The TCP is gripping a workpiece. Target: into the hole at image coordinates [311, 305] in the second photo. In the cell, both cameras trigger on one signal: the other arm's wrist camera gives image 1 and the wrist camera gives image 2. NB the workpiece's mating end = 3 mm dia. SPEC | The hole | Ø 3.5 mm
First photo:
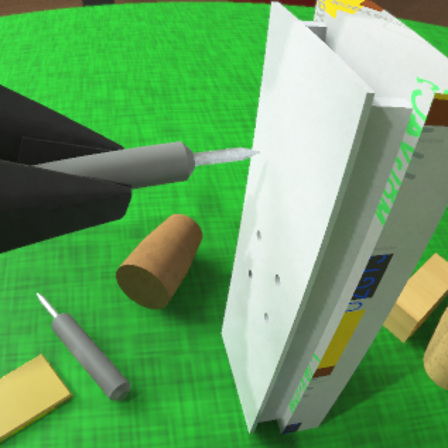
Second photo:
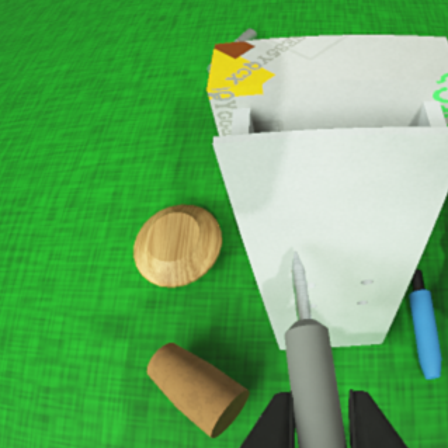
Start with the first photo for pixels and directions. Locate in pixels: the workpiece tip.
[259, 151]
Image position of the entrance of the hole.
[250, 275]
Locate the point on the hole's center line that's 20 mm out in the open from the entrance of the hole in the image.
[181, 283]
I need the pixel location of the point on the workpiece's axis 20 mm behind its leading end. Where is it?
[174, 162]
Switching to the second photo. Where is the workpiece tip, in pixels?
[295, 251]
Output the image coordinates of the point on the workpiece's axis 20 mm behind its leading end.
[307, 340]
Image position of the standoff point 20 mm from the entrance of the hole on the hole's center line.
[314, 371]
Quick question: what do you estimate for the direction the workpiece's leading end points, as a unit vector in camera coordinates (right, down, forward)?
[-0.14, -0.90, 0.42]
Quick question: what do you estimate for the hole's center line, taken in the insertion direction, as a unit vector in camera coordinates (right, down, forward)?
[-0.06, -0.90, 0.42]
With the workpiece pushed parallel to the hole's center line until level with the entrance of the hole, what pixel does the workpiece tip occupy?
[295, 240]
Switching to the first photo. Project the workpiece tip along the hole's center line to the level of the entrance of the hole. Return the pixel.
[270, 151]
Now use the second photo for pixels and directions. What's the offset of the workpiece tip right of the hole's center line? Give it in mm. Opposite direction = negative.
-3.2
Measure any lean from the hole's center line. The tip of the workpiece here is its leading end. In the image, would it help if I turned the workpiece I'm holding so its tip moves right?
Yes
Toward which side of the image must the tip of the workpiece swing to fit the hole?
Right
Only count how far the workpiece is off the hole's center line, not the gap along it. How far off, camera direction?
40.5 mm too close to the camera.
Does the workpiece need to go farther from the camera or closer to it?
Farther from the camera, by 40.5 mm.
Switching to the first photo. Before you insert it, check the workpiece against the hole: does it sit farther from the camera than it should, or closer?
Closer
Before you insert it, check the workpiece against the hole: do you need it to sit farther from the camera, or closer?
Farther
